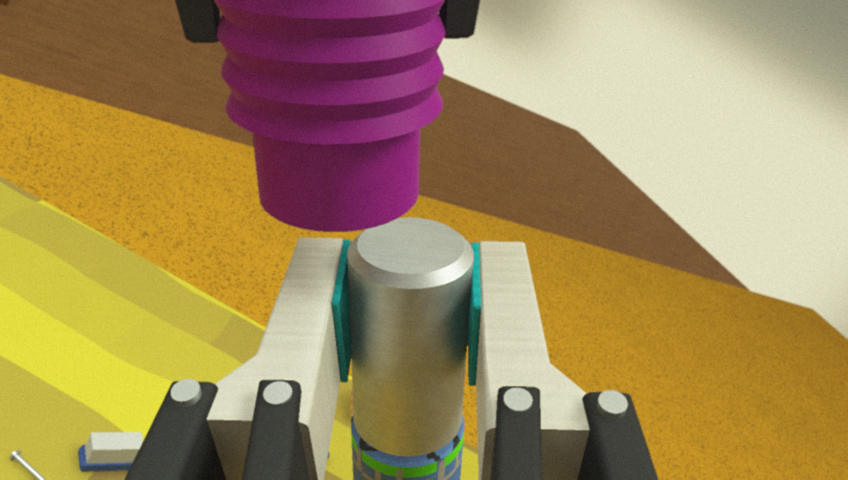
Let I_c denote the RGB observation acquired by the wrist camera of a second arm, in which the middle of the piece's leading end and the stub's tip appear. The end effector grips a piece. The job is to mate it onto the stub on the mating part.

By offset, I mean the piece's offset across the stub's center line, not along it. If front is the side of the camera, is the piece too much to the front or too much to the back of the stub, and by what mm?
Too much to the front, 0.9 mm.
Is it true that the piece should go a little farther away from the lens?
Yes
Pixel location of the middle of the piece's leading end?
(339, 193)
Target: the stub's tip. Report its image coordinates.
(410, 243)
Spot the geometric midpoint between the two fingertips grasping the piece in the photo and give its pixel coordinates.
(333, 35)
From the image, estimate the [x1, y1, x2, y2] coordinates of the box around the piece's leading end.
[259, 160, 418, 232]
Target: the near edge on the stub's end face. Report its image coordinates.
(413, 273)
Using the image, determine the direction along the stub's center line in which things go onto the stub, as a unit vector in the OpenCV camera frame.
[-0.02, 0.86, 0.52]
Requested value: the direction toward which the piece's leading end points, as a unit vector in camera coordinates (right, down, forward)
[-0.02, 0.86, 0.52]
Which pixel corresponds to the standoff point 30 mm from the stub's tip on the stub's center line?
(413, 100)
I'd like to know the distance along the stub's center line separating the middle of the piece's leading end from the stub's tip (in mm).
12.0 mm
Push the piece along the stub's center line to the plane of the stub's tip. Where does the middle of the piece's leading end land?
(342, 247)
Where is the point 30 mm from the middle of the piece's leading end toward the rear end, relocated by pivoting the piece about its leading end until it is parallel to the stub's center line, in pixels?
(332, 33)
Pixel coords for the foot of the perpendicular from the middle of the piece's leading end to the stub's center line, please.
(411, 190)
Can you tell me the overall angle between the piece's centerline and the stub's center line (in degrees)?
0 degrees
